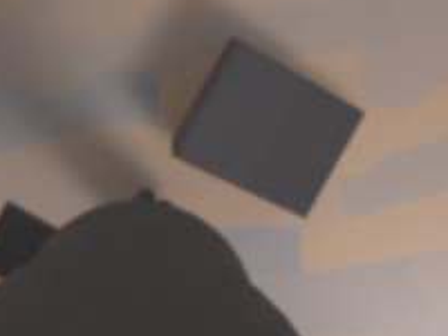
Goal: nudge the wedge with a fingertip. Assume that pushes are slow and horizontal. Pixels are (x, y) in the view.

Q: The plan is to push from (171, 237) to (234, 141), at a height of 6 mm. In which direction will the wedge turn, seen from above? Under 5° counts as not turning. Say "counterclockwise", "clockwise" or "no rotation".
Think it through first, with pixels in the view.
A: In the view, it goes mostly up.
The center of mass is at (251, 119).
The push's line passes through the center of mass.
Pushing up, through the center of mass, slides it with almost no turn.
Answer: no rotation
